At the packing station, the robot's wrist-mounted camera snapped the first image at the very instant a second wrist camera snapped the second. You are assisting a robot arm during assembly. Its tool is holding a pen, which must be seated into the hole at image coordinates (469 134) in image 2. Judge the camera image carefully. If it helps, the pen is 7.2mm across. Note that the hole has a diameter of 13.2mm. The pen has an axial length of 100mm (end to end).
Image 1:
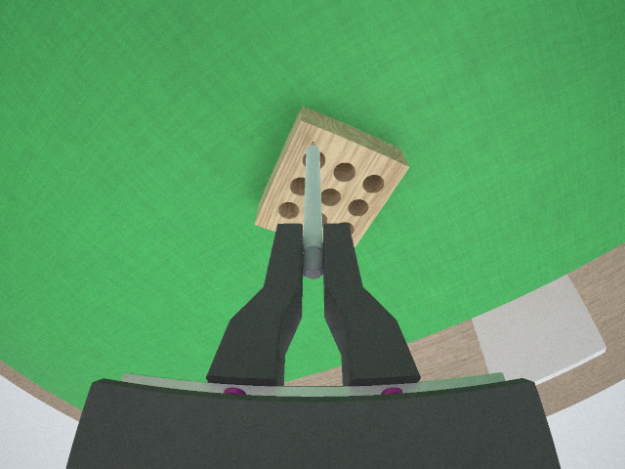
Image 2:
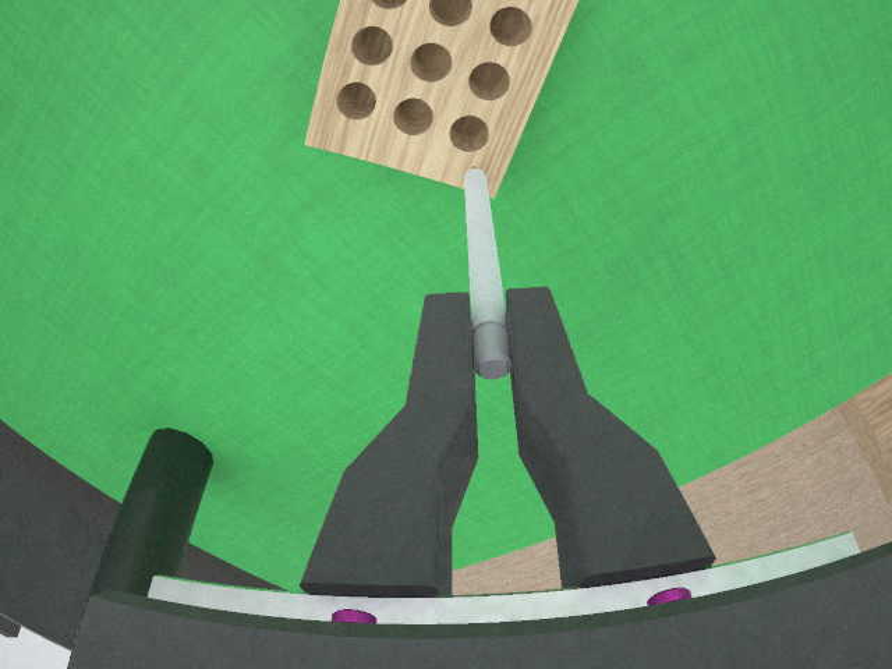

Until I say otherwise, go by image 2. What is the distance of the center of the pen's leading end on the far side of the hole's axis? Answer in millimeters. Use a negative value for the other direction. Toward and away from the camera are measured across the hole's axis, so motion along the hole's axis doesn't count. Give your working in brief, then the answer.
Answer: Image 2: leading end at (473,166), hole at (469,134)
Image 1: leading end at (312,142), hole at (314,160)
Let g be the gap along the axis, d the offset away from image 2's camera, and s the offset to the right in image 2
s ≈ 0.4 mm
In image 2 it looks 11.4 mm out along the axis: 0.31 g + 0.95 d = 11.4
In image 1 it looks -10.3 mm out along the axis: 0.48 g - 0.88 d + 0.01 s = -10.3
Solving: g = 0.3 mm, d = 11.9 mm
So: +11.9
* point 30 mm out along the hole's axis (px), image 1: (314,188)
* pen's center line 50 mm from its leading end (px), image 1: (313,191)
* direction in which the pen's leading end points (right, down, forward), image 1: [0.00, -0.65, 0.76]
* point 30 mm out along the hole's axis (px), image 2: (472,166)
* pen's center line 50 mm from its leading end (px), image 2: (481,236)
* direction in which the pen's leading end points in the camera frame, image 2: [0.01, -0.65, 0.76]
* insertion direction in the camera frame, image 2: [0.01, -0.65, 0.76]
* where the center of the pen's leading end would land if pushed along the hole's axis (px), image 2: (473,166)
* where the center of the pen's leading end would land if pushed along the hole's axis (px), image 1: (312,142)
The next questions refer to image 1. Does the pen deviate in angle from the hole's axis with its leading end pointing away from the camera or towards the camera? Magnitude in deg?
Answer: 0°
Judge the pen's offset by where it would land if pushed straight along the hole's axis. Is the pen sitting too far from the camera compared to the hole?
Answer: No
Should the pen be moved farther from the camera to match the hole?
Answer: Yes
